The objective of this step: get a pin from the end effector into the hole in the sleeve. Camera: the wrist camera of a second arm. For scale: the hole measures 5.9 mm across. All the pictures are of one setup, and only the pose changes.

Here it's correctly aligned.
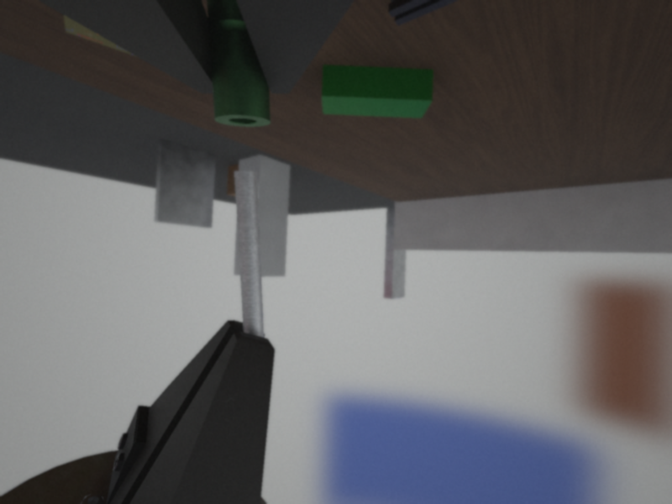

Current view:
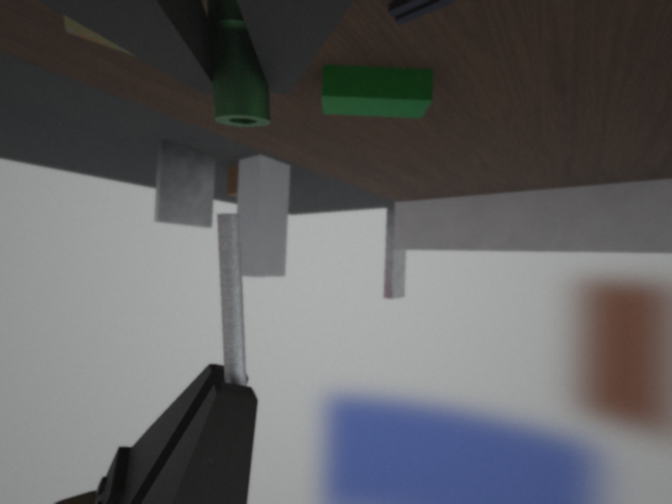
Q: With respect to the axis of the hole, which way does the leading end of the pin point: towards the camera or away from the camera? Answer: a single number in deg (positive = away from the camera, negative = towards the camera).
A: +6.1
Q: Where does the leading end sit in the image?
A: [228, 213]
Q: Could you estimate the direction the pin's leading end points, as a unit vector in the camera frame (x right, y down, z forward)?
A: [-0.02, -1.00, -0.08]
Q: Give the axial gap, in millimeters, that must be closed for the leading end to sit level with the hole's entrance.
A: 20.1 mm

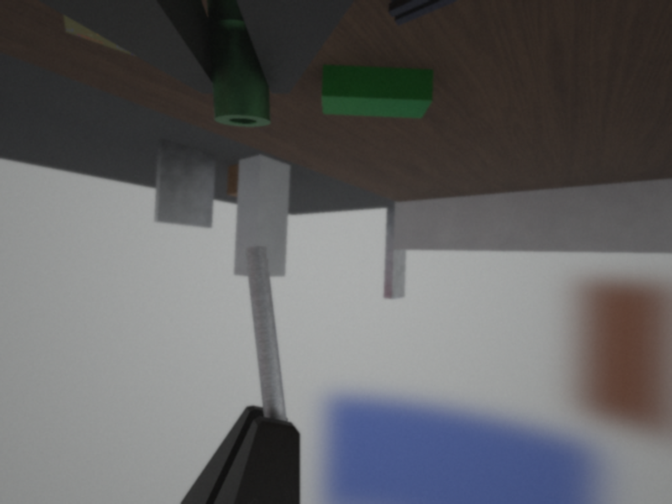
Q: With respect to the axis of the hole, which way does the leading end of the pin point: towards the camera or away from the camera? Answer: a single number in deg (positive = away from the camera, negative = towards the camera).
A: +16.2
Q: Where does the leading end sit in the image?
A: [255, 247]
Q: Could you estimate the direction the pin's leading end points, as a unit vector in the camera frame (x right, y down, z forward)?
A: [-0.13, -0.99, 0.07]
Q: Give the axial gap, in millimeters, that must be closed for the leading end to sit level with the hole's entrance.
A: 28.0 mm

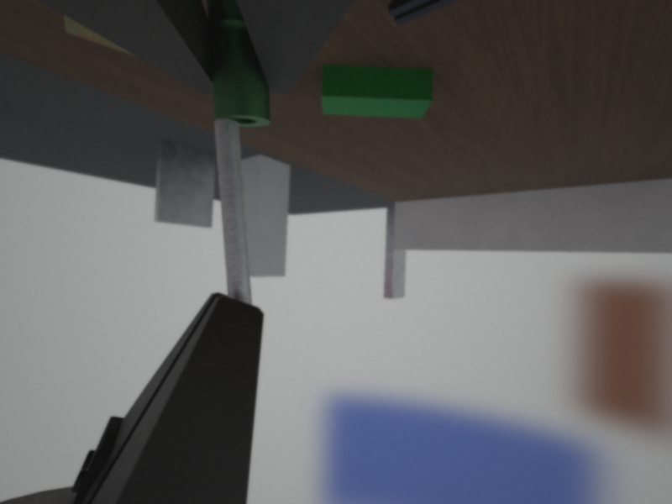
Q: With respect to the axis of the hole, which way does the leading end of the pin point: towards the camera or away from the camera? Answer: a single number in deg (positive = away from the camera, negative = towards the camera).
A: +11.3
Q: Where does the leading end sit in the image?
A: [226, 123]
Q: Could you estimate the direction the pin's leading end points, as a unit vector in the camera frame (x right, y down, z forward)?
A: [-0.08, -1.00, 0.00]
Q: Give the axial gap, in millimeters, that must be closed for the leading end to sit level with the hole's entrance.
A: 0.6 mm

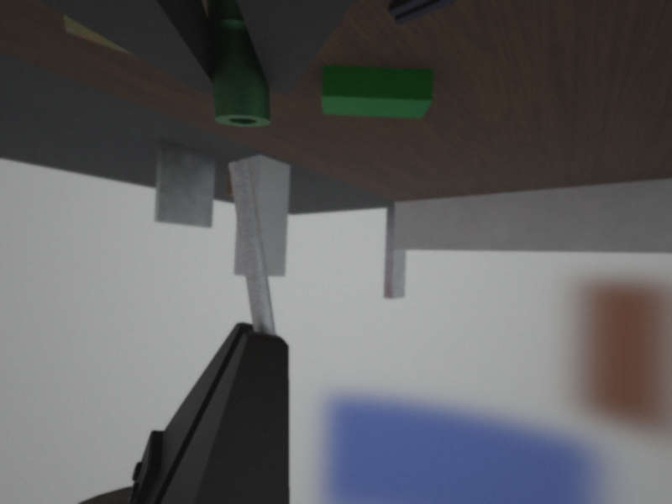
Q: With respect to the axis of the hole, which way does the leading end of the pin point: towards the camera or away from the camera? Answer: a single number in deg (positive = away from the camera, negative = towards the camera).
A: +6.2
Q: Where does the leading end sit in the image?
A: [240, 163]
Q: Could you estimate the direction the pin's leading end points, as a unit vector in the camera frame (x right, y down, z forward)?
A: [-0.12, -0.99, -0.10]
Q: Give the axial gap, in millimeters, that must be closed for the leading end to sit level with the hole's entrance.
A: 9.0 mm

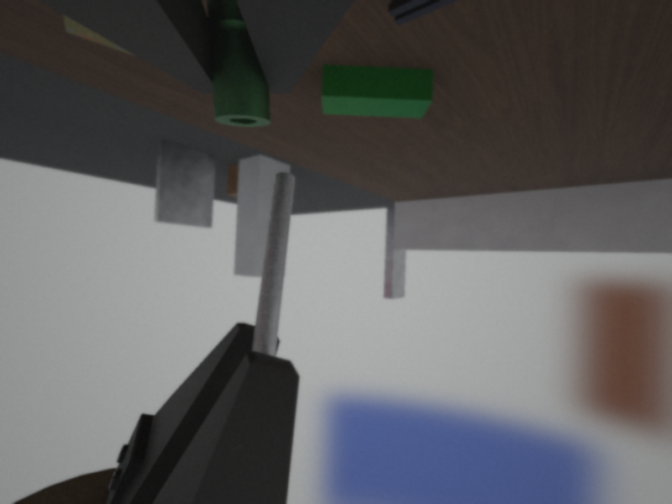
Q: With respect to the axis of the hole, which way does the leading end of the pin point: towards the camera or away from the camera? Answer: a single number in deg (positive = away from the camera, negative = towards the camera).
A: +28.3
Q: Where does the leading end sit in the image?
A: [285, 177]
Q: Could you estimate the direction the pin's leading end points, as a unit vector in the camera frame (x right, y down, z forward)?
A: [0.06, -0.94, 0.32]
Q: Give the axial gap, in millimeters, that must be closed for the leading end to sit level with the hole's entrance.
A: 11.7 mm
